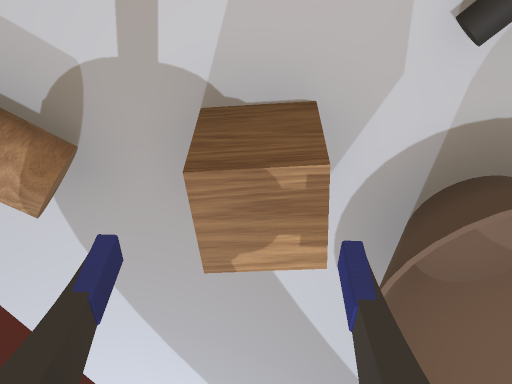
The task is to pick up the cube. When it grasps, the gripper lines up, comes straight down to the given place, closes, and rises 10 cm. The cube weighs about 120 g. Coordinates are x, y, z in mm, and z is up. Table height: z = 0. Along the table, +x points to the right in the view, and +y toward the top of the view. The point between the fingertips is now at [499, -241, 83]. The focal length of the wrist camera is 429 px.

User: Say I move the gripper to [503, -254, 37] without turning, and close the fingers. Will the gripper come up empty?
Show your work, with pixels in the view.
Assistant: Open fingertips: [160, 200] and [330, 204]
Their height above the table: 37 mm
Way in: clear.
The fingers overlap it by 21 mm from their tips.
Width at the pads: 57 mm
Once gripped, the pads press on it head-on.
Weight: about 120 g
Center of mass: [261, 185], 4 mm horizontally from the middle of where it's gripped
The pads can hold that.
Answer: No

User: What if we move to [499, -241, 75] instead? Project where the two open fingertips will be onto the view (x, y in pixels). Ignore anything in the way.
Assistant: [126, 233] and [336, 238]

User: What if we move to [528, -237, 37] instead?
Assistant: [209, 169] and [389, 173]

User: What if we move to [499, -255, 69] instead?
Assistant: [136, 249] and [330, 254]

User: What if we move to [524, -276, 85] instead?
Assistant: [194, 314] and [390, 319]

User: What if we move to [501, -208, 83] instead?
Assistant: [108, 173] and [357, 180]

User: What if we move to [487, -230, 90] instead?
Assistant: [74, 237] and [309, 243]

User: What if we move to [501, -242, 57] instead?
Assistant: [143, 206] and [335, 211]

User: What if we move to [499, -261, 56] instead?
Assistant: [145, 239] and [326, 244]
